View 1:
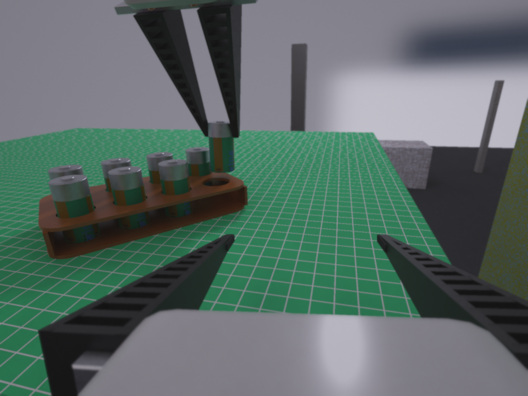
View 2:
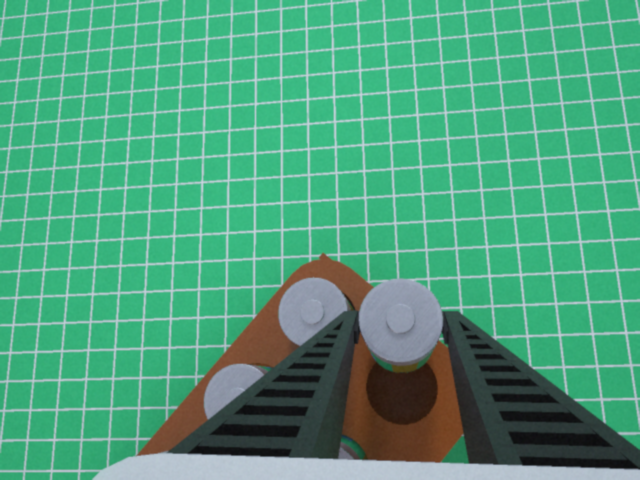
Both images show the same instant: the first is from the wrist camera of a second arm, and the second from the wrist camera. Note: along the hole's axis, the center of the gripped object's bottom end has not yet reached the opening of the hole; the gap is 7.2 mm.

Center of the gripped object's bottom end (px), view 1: (222, 170)
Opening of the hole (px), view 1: (216, 181)
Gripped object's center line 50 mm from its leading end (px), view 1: (220, 122)
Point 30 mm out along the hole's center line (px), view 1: (213, 153)
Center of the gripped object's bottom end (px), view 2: (400, 339)
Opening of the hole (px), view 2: (401, 387)
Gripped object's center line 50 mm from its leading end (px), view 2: (400, 319)
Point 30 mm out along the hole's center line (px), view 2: (401, 388)
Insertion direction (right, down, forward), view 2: [0.14, 0.24, 0.96]
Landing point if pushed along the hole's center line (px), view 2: (400, 340)
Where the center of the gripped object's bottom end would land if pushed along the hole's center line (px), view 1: (223, 176)

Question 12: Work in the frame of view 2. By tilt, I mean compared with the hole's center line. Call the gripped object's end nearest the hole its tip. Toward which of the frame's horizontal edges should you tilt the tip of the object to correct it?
Toward the top edge

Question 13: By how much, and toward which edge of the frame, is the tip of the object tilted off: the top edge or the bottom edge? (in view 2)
3° toward the bottom edge

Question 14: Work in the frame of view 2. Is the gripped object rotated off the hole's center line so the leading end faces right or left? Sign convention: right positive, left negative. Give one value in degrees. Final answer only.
-1

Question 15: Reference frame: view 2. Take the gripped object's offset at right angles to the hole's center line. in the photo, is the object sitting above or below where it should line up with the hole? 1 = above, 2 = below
1

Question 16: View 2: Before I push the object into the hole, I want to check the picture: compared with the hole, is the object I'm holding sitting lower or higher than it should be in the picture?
higher

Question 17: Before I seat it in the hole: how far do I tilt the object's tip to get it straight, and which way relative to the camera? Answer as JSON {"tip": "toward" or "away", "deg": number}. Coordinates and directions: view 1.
{"tip": "away", "deg": 2}

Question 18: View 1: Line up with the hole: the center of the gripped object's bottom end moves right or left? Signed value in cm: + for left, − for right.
0.78

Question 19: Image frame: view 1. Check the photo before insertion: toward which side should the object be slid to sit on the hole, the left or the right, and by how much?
The left, 7.8 mm
